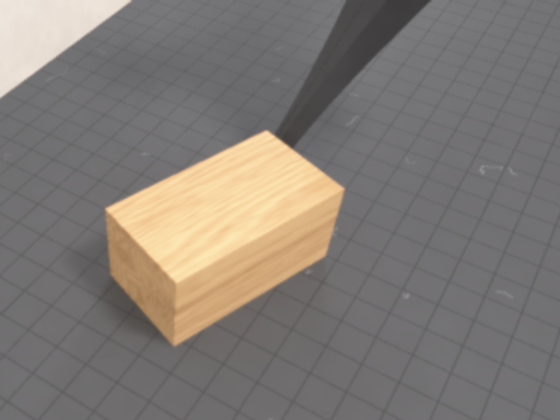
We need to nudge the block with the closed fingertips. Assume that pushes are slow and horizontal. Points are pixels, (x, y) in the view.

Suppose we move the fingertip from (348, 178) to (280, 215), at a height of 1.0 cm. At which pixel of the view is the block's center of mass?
(222, 233)

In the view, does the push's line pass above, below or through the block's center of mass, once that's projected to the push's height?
Through it

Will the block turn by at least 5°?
No
